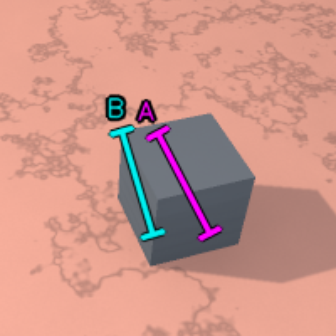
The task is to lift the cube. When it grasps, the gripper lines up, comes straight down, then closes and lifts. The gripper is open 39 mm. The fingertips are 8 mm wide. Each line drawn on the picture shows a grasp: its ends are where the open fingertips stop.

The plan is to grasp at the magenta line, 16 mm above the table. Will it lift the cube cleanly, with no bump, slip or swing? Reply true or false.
true
